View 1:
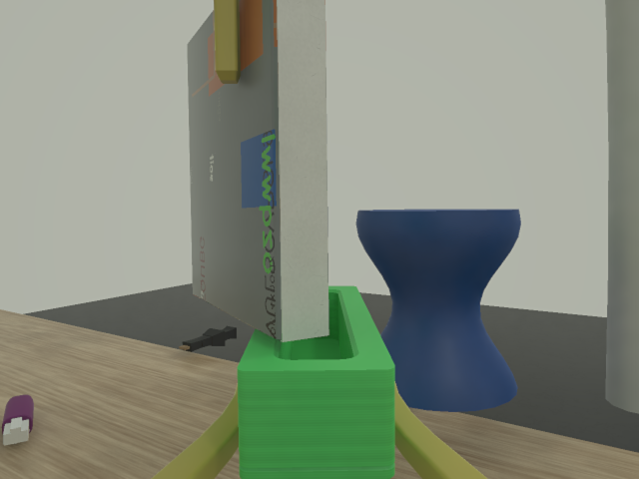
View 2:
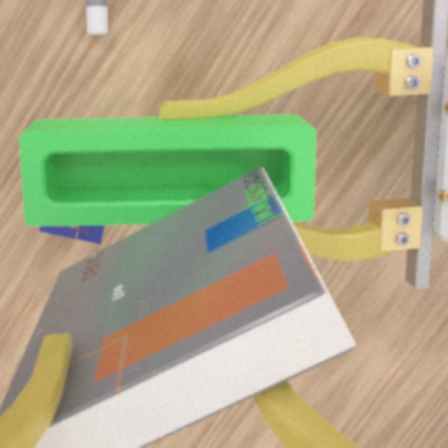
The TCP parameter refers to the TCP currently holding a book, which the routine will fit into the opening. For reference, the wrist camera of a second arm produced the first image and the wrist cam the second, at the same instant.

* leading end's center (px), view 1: (246, 310)
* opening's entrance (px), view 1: (315, 314)
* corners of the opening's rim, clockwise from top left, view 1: (293, 289), (337, 289), (355, 357), (276, 358)
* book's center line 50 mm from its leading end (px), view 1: (243, 145)
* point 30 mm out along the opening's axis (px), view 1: (314, 215)
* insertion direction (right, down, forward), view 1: [0.01, 1.00, 0.07]
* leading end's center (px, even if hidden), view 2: (166, 237)
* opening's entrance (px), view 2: (167, 177)
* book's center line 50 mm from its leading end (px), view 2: (163, 307)
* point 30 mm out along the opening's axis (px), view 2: (169, 205)
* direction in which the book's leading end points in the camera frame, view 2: [0.04, -0.21, 0.98]
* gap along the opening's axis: 1.3 mm
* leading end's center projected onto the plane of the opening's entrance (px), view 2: (166, 236)
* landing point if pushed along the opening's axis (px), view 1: (247, 314)
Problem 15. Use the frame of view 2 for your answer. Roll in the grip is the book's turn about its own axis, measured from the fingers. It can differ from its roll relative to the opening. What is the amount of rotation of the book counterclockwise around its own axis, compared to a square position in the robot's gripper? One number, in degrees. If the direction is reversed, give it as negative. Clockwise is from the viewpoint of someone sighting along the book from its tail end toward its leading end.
28
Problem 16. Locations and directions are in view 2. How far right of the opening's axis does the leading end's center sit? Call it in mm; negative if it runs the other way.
-1.2
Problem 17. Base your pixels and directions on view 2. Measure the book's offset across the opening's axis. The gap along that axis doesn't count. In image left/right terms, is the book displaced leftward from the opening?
Yes
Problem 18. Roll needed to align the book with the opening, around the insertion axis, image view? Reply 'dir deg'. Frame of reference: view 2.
cw 28
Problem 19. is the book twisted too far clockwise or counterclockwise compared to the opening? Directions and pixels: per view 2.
counterclockwise
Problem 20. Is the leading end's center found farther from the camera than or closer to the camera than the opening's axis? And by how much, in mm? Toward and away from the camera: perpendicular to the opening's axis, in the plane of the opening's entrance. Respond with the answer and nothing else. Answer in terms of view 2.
farther, 21.0 mm
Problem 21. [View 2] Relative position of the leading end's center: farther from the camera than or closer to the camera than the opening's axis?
farther
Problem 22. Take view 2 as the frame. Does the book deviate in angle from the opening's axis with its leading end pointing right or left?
right
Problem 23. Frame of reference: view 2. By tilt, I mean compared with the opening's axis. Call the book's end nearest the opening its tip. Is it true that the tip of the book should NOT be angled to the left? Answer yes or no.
no
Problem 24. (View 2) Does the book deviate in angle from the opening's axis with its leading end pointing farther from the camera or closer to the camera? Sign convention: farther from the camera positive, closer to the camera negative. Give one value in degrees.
0
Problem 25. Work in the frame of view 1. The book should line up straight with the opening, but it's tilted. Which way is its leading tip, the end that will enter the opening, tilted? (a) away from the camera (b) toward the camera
b
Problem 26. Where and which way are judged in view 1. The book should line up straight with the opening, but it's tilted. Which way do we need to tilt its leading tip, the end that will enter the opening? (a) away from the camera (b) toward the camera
a
